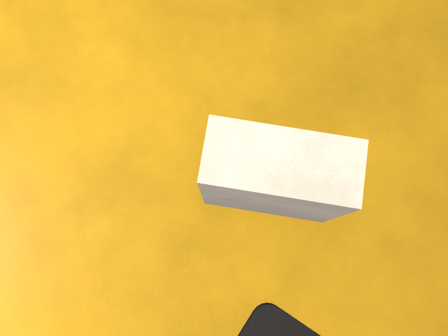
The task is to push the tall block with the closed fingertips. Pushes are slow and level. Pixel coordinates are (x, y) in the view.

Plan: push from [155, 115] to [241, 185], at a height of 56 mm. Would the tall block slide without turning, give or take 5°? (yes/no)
no
